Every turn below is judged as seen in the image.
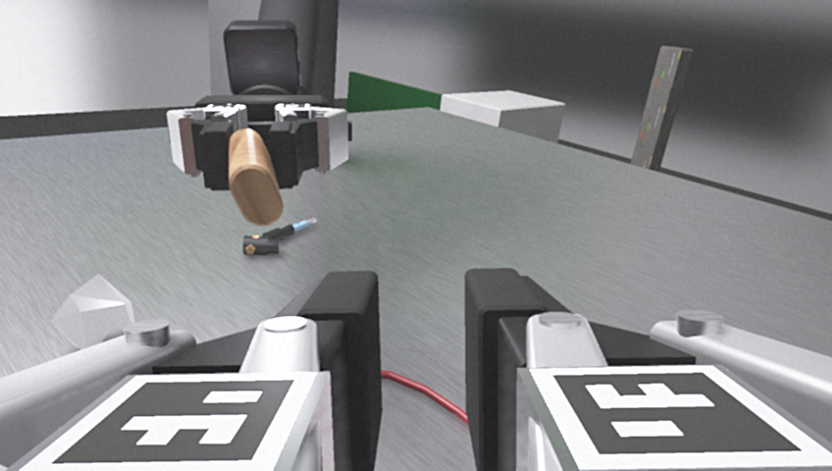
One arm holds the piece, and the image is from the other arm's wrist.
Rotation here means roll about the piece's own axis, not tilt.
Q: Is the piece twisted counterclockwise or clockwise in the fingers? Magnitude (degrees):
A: 20 deg counterclockwise
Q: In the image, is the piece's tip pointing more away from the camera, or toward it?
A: toward
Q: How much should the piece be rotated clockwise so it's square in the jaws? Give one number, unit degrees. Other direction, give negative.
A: 20
